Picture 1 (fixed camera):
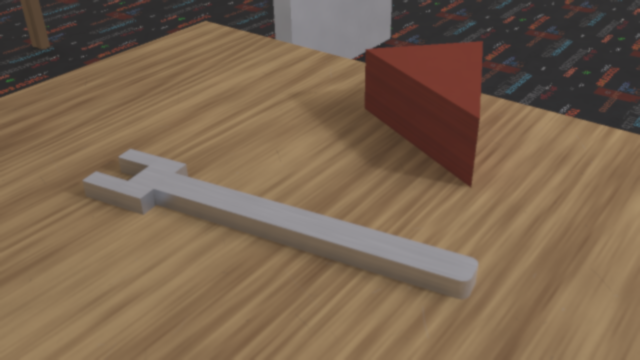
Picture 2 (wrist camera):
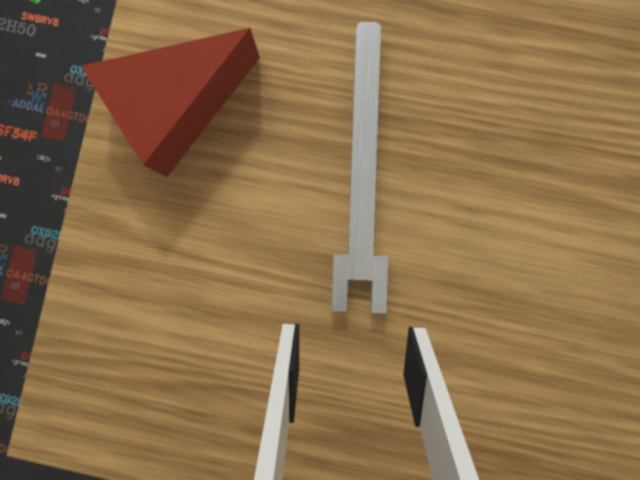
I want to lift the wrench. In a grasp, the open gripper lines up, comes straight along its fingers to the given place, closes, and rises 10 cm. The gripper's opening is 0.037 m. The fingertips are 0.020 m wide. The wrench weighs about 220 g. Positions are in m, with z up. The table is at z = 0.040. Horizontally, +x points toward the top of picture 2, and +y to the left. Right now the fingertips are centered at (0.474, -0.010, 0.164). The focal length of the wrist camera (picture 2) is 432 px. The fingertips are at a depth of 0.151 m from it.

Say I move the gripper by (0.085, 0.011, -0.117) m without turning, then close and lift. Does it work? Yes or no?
No

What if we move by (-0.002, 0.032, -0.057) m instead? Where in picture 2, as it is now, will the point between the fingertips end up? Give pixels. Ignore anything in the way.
(279, 327)

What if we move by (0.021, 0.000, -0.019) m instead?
(349, 284)

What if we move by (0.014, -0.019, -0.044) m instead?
(388, 298)

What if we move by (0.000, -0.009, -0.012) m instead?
(373, 342)

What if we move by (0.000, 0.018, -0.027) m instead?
(304, 335)

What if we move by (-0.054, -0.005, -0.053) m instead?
(355, 442)

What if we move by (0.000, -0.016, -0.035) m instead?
(383, 332)

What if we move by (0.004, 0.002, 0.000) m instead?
(347, 337)
